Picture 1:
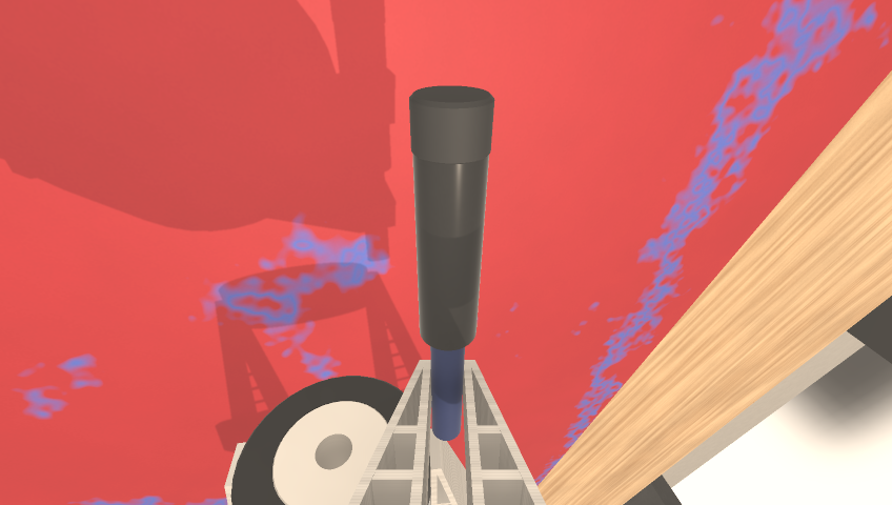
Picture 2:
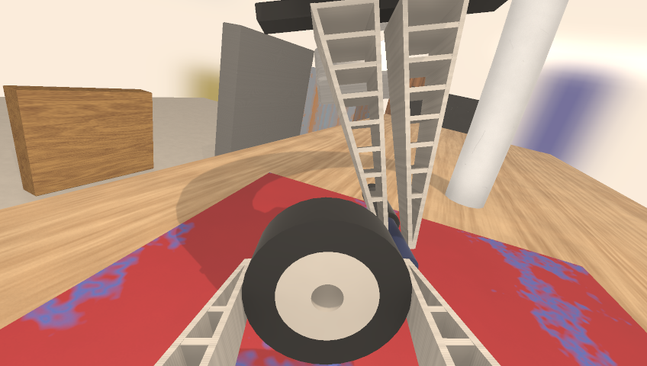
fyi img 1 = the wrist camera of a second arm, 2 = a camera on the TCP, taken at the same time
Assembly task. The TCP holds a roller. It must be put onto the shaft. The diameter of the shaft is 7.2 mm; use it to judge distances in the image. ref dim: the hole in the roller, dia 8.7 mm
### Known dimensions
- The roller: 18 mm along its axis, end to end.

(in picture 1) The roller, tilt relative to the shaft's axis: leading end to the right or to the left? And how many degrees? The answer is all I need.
1.3° left
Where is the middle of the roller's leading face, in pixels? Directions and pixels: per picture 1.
[333, 451]
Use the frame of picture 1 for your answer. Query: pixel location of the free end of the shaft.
[446, 427]
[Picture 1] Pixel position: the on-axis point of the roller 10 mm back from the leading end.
[340, 472]
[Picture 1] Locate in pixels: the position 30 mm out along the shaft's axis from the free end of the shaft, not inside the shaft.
[445, 487]
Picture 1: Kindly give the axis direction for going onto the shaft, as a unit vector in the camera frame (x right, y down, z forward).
[0.01, -0.83, -0.55]
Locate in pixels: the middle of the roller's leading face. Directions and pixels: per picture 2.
[325, 262]
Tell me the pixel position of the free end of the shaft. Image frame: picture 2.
[407, 266]
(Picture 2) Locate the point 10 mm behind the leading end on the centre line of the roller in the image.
[326, 280]
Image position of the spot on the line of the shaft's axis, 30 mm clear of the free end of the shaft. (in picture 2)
[443, 340]
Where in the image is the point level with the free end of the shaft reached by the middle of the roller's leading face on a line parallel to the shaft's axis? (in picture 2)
[325, 259]
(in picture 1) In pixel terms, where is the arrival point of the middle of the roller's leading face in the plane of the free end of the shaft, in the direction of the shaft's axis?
[332, 447]
